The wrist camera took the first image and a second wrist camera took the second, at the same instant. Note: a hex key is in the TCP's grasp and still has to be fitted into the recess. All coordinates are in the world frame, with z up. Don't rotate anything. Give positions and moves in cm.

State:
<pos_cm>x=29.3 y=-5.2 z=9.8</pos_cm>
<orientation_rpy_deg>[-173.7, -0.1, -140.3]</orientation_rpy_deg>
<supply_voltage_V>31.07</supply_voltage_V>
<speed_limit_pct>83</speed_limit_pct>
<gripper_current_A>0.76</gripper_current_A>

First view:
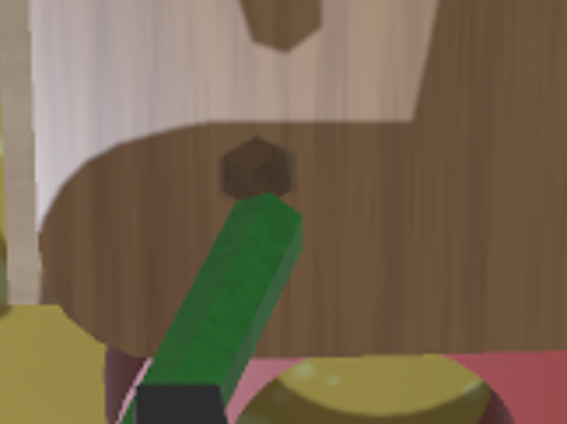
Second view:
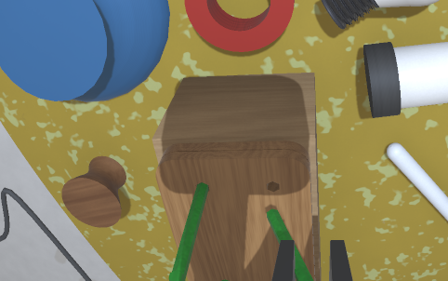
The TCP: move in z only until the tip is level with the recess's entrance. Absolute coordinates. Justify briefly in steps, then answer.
Now at x=29.3 y=-5.2 z=9.8
Move by x=0.0 y=0.0 z=-1.1
x: 29.3 + 0.0 = 29.3
y: -5.2 + 0.0 = -5.2
z: 9.8 - 1.1 = 8.7
=> x=29.3 y=-5.2 z=8.7
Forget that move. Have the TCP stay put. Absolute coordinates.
x=29.3 y=-5.2 z=9.8
